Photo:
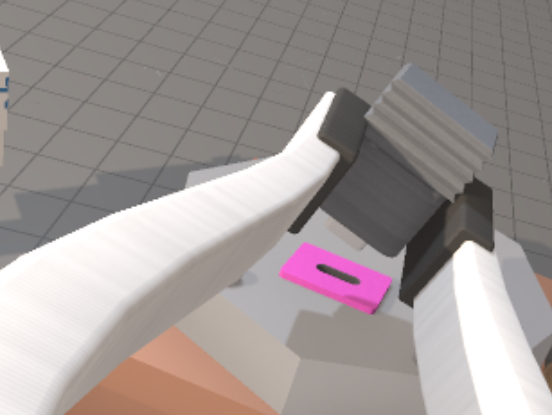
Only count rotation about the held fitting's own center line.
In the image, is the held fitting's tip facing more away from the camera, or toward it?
away
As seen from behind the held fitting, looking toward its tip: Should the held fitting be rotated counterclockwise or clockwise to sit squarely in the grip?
counterclockwise
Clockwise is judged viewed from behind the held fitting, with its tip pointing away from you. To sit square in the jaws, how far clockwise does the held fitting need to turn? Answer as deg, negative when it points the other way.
-8
